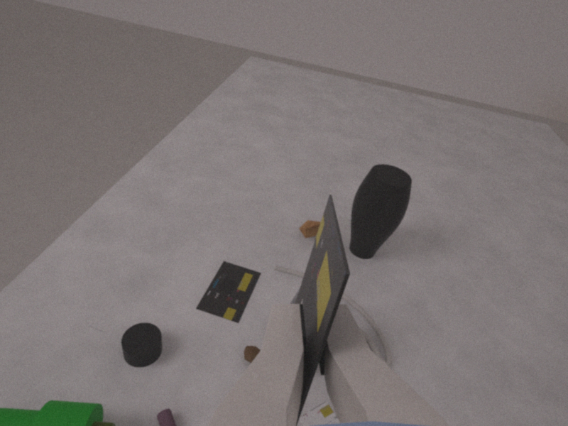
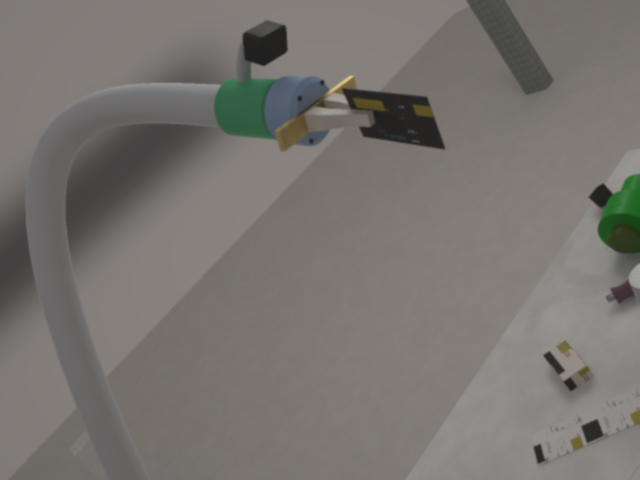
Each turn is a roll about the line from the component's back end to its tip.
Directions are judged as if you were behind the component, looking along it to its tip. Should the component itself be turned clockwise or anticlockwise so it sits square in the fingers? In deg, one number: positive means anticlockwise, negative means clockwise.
15.1

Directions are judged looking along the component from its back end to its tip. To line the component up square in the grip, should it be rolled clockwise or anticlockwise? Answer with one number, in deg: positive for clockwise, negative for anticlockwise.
-15.1

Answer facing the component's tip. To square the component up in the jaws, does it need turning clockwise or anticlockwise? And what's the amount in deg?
Clockwise, 15.1 deg

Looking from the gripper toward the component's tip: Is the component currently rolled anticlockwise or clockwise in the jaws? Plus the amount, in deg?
Clockwise, 15.1 deg
